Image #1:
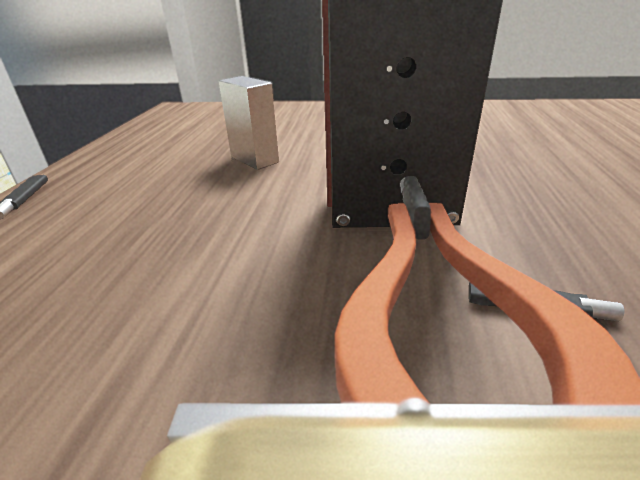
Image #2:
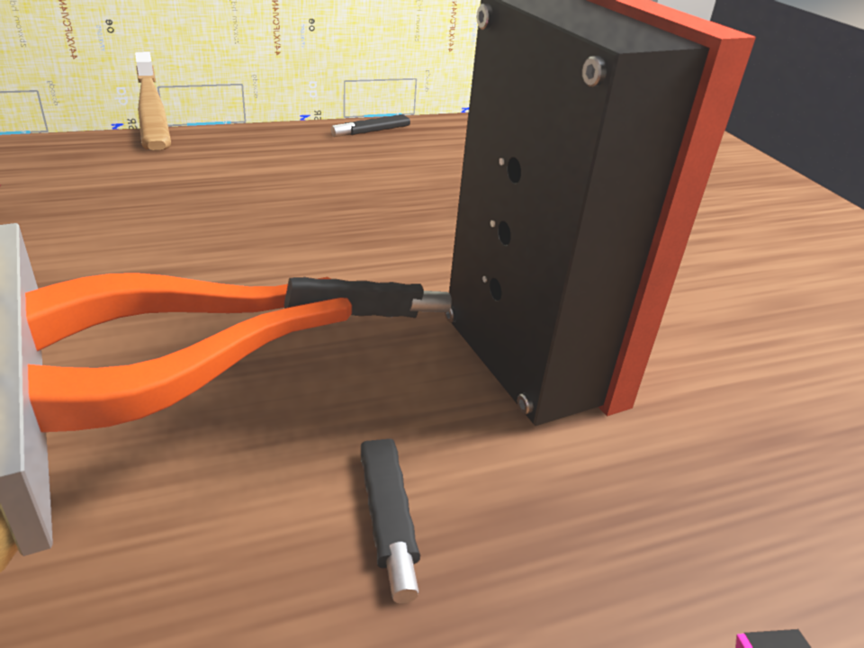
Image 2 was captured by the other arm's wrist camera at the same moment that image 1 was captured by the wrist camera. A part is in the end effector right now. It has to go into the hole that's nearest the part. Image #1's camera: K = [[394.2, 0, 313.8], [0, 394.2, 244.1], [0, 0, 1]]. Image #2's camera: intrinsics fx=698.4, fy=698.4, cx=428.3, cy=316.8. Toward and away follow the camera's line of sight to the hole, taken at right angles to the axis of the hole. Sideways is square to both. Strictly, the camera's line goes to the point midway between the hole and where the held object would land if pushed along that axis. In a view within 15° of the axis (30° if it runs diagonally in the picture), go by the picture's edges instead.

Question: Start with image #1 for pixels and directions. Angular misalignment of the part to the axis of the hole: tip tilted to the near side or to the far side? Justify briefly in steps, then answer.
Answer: If it were straight, the part would be seen about 27° from end-on
It's seen about 14° from end-on
Its tail end leans 27 - 14 = 13° to the near side, so its tip points to the far side
=> far side

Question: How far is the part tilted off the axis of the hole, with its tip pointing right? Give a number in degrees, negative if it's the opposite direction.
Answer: 0

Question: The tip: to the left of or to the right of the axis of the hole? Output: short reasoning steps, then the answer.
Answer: Tip at (407, 184), hole at (398, 167)
Gap along the axis ≈ 18.4 mm
Pushed straight in, it lands at (401, 166)
Its miss has a component of 2.7 px right
Scale that way ≈ 2.28 px/mm
Offset = 2.7 / 2.28 = 1.2 mm
=> right
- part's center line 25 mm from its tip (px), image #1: (413, 200)
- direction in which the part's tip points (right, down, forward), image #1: [0.14, -0.37, 0.92]
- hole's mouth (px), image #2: (495, 289)
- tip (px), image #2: (446, 302)
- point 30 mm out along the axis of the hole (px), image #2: (411, 307)
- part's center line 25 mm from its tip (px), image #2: (372, 298)
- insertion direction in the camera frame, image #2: [0.90, -0.20, 0.39]
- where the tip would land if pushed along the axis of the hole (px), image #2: (497, 291)
